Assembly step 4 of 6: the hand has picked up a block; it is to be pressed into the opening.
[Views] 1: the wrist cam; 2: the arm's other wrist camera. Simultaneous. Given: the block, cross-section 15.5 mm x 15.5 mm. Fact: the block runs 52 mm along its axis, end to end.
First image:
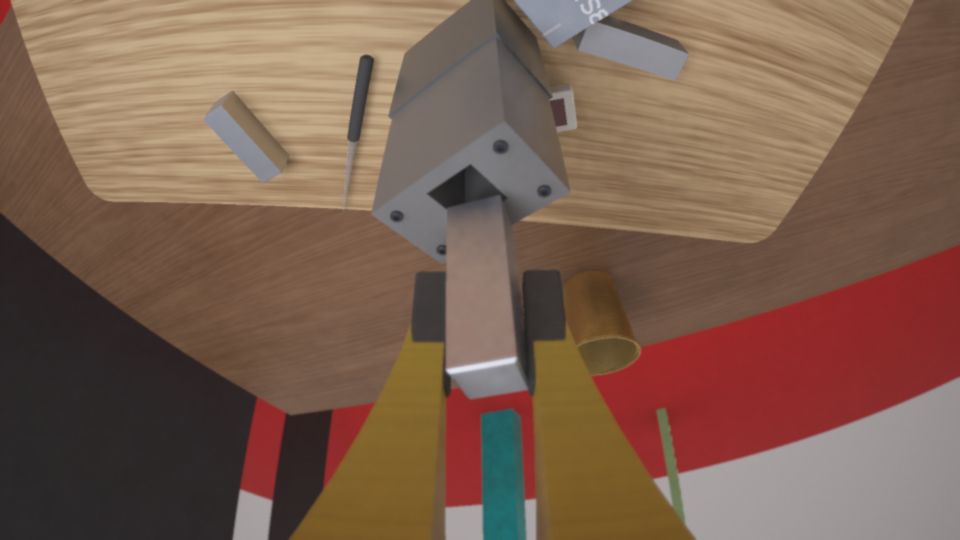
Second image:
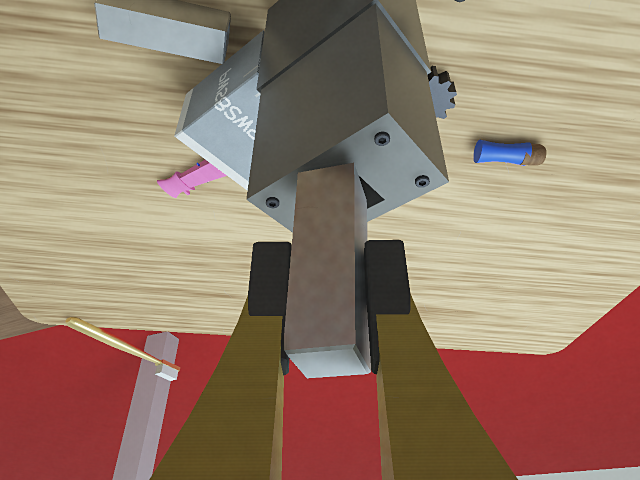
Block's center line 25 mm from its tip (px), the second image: [331, 260]
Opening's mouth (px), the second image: [346, 197]
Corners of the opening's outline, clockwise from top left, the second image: [306, 194], [351, 168], [385, 199], [341, 222]
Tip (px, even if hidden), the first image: [481, 218]
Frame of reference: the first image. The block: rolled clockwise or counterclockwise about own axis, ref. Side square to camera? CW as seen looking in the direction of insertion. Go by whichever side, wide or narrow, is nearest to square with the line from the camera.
Counterclockwise
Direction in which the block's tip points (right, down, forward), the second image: [0.04, -0.81, 0.58]
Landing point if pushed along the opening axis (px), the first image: [481, 213]
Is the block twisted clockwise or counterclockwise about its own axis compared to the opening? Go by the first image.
Clockwise
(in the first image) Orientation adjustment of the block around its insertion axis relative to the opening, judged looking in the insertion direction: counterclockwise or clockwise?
counterclockwise
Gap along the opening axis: 2.0 mm
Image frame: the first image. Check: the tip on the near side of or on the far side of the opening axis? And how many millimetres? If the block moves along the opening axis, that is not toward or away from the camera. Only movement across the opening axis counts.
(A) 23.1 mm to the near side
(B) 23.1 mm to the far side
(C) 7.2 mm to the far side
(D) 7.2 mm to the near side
C
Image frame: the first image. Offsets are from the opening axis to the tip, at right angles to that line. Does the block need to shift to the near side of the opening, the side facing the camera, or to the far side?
near
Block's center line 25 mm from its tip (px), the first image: [485, 286]
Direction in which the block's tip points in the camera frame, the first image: [-0.04, -0.76, 0.64]
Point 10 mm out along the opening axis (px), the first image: [467, 221]
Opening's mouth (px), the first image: [467, 195]
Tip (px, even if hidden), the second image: [333, 185]
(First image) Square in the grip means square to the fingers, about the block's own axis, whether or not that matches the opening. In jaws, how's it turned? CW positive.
-15°
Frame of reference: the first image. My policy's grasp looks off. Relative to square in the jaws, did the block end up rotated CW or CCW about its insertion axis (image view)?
CCW
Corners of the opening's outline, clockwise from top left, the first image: [426, 193], [470, 163], [508, 198], [464, 224]
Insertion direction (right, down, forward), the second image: [0.01, -0.80, 0.61]
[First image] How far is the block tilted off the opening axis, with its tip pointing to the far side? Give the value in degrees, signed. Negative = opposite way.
1
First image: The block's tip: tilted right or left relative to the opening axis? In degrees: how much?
1 degree left
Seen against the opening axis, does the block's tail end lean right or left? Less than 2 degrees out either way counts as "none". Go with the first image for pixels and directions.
none
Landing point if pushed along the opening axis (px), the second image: [333, 179]
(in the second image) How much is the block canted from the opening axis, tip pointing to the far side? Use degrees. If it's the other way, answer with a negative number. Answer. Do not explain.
-1
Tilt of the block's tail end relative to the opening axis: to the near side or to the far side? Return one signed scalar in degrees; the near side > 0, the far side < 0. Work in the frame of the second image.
-1
